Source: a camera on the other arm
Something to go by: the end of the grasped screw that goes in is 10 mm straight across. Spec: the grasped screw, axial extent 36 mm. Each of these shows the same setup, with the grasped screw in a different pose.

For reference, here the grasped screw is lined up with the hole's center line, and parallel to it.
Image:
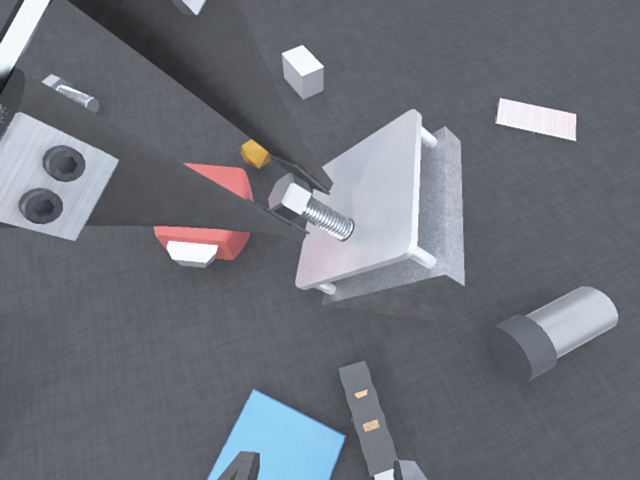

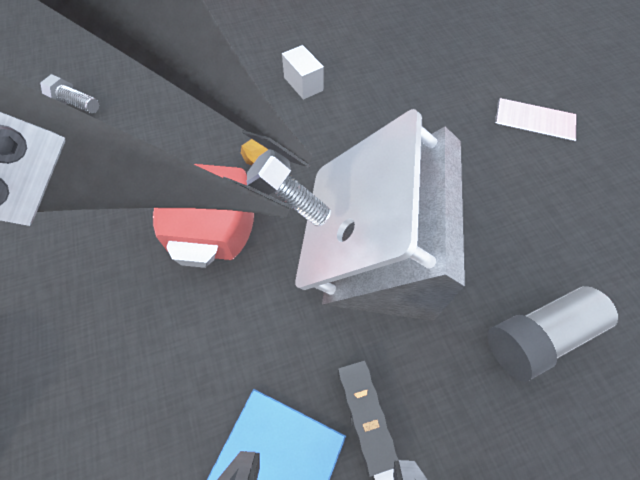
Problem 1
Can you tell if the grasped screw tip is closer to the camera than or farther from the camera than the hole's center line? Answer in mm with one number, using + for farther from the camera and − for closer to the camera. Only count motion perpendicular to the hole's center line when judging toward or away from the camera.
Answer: 2
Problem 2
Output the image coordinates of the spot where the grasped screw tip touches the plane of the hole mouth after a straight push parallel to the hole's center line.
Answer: [342, 228]
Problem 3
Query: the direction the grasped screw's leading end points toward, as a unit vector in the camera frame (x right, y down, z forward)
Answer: [0.69, 0.53, 0.49]

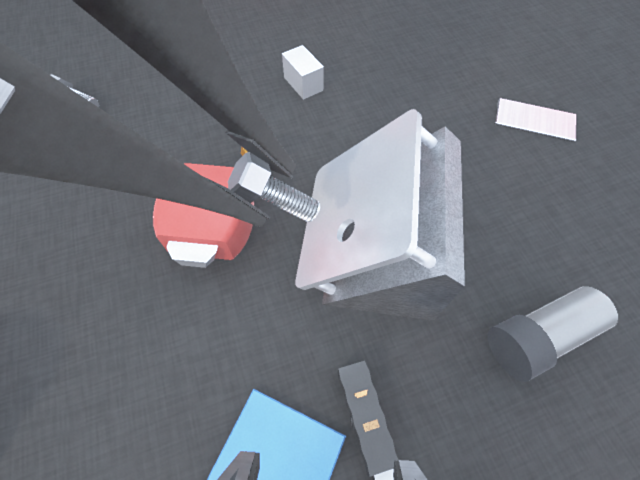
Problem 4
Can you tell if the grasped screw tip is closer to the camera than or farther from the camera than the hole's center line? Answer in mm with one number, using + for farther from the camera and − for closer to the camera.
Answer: 1
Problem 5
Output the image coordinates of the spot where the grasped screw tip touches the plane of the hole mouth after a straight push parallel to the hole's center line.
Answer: [343, 229]
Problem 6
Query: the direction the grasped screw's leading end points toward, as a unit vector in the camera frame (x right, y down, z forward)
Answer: [0.78, 0.37, 0.51]

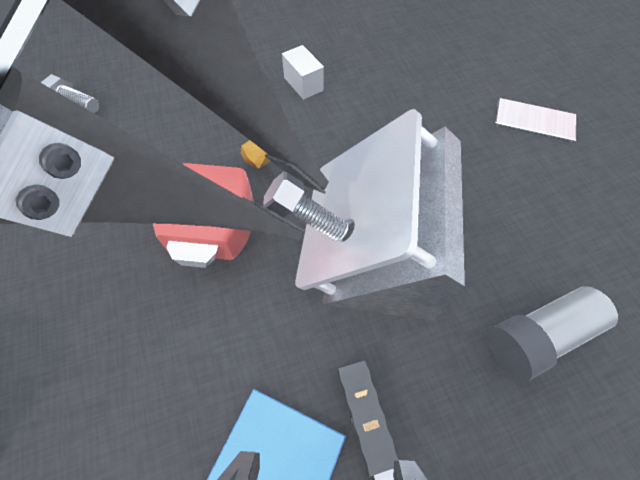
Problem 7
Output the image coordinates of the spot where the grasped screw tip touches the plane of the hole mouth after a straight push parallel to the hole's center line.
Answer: [343, 233]
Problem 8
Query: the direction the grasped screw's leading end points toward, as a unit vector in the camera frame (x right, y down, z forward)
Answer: [0.78, 0.48, 0.41]

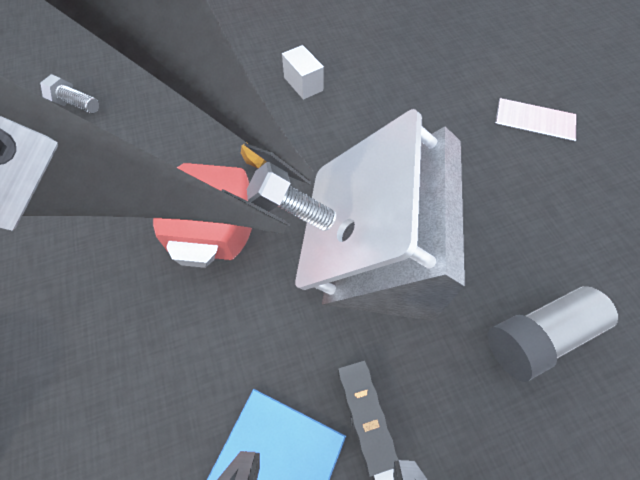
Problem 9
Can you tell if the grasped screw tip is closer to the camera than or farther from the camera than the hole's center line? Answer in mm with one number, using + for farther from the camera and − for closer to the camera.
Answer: 0
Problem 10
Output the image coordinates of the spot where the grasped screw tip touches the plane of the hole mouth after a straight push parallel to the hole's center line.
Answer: [345, 230]
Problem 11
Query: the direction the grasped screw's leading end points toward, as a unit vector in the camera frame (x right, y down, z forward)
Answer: [0.77, 0.39, 0.51]

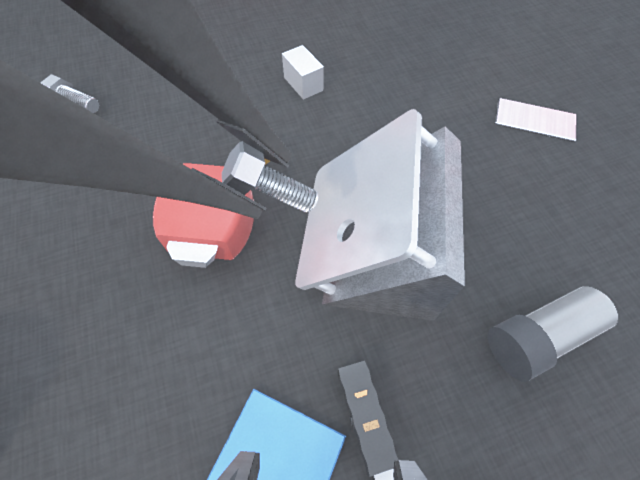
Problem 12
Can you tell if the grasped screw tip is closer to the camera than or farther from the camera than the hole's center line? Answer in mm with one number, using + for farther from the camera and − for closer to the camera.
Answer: -2
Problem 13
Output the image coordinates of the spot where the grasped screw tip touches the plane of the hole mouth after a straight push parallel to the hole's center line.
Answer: [350, 225]
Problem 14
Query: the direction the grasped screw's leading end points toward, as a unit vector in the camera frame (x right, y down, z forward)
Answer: [0.80, 0.34, 0.50]

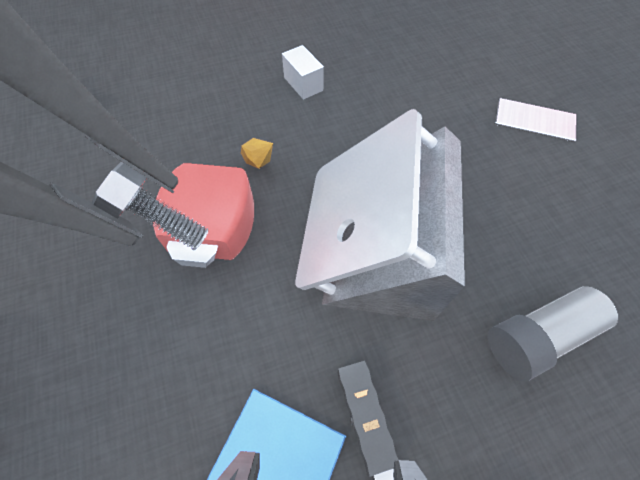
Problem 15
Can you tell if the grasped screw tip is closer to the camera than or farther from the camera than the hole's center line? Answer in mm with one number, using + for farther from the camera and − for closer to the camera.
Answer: 1
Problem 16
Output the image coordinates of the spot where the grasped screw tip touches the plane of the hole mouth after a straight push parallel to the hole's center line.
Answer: [314, 290]
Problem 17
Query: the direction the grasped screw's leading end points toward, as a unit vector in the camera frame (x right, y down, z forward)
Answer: [0.75, 0.53, 0.39]

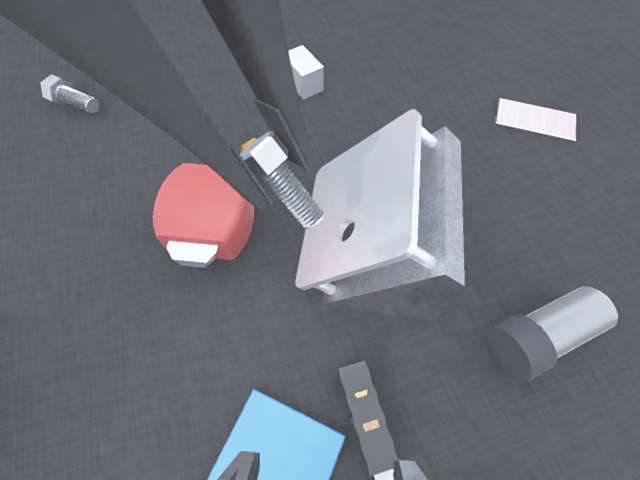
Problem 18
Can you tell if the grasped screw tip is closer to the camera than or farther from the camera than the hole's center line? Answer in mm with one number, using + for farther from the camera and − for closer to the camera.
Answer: -11
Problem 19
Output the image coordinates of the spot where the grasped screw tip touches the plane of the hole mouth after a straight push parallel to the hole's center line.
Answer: [355, 243]
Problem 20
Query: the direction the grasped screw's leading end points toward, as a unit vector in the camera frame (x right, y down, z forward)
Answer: [0.58, 0.70, 0.41]
